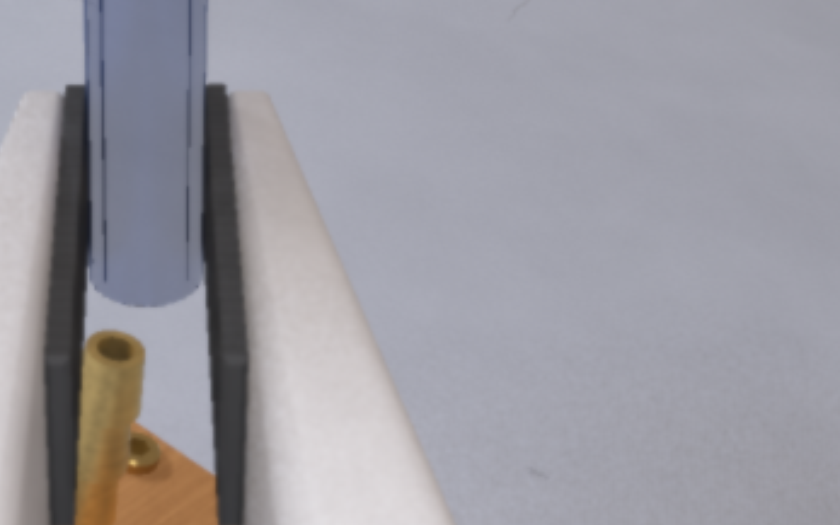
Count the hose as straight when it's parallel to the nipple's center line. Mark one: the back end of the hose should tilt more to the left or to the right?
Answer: right
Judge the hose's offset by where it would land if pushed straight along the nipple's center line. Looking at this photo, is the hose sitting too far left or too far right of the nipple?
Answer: It's sitting too far right.
